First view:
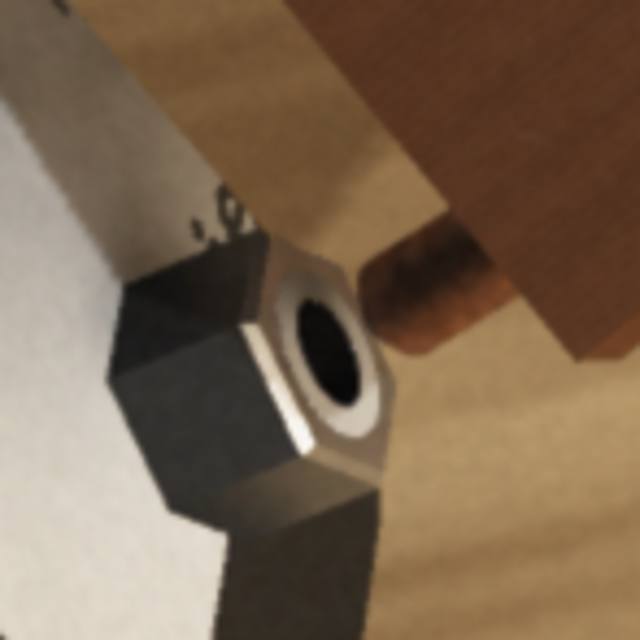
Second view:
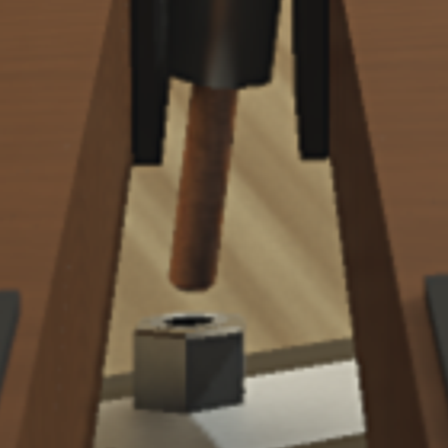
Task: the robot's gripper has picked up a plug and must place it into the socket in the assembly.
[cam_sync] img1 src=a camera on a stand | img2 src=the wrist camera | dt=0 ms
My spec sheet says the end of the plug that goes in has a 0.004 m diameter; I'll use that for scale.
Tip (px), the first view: [385, 314]
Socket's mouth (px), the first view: [327, 353]
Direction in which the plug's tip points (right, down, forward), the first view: [-0.69, 0.45, 0.57]
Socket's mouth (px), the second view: [189, 321]
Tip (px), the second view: [191, 287]
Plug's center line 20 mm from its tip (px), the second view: [219, 50]
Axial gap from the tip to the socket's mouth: 2.8 mm
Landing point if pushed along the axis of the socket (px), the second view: [191, 322]
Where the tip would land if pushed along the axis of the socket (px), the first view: [319, 342]
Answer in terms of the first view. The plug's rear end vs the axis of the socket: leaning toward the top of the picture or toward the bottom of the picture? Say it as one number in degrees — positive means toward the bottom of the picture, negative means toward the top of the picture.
-8
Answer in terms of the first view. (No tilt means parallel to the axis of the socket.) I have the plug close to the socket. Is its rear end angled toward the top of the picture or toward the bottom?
Top
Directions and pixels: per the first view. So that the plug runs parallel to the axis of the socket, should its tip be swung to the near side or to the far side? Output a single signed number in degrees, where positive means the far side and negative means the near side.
-8
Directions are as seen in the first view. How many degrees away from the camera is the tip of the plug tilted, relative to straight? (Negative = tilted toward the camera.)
8°
